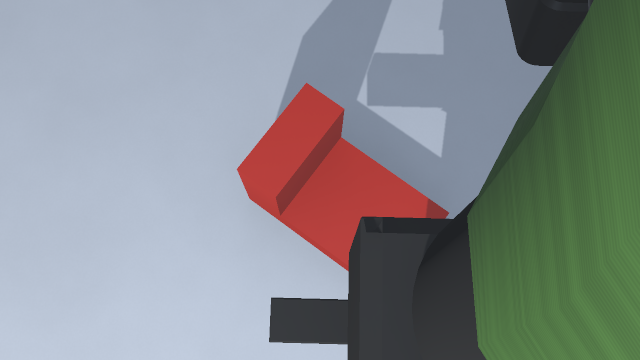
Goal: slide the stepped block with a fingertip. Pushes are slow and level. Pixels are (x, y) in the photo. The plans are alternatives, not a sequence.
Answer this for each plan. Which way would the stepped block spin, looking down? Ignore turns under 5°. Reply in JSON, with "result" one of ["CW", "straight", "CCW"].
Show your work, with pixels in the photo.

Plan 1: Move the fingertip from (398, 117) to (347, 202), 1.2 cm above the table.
Center of mass: (328, 187)
Looking along the push, its line passes 1.0 cm left of the center of mass.
Pushing on the left turns it clockwise.
Answer: {"result": "CW"}

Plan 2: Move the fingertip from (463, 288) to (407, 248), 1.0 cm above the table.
Center of mass: (328, 187)
The line of the push goes through the center of mass.
That leaves almost no lever to turn it.
Answer: {"result": "straight"}

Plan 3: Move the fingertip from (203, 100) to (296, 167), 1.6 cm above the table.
Center of mass: (328, 187)
Looking along the push, its line passes 0.1 cm right of the center of mass.
That leaves almost no lever to turn it.
Answer: {"result": "straight"}
